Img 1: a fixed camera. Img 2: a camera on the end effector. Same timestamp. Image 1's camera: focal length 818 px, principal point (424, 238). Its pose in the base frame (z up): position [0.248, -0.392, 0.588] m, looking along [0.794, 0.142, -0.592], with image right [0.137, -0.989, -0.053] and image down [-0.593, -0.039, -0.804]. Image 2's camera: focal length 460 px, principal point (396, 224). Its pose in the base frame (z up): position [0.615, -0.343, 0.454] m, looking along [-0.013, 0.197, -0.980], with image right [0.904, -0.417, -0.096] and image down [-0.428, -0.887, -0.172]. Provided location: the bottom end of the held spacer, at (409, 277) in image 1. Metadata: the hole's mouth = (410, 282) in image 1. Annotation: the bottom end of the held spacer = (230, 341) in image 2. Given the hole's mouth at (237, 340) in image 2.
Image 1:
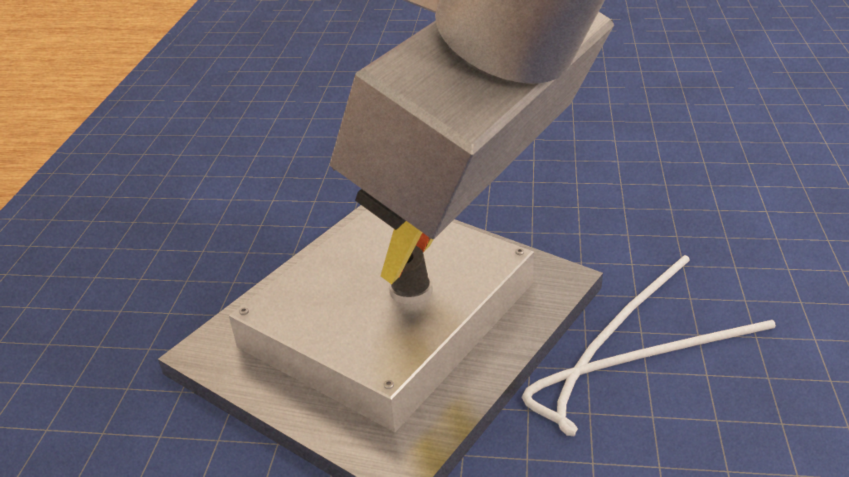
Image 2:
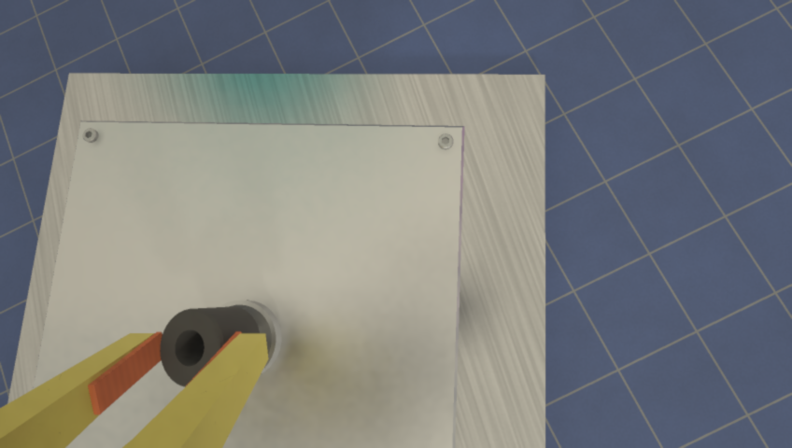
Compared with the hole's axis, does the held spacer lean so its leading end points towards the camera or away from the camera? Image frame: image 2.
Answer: Towards
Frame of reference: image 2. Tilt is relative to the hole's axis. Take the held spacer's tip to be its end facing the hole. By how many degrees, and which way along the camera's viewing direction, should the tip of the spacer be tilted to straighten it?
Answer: 11.7° away from the camera
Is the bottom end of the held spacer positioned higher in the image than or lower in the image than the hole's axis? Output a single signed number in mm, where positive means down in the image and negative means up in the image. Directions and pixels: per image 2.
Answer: 0
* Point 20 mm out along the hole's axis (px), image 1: (407, 251)
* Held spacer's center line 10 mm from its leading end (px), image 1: (406, 264)
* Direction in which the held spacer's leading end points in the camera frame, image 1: [0.14, 0.68, 0.73]
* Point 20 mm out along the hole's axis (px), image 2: (200, 346)
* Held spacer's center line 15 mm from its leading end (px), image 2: (190, 347)
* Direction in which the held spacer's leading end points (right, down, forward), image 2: [0.29, 0.14, 0.95]
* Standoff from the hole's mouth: 4 mm
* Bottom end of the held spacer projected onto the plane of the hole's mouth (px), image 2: (236, 340)
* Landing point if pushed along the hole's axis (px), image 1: (410, 283)
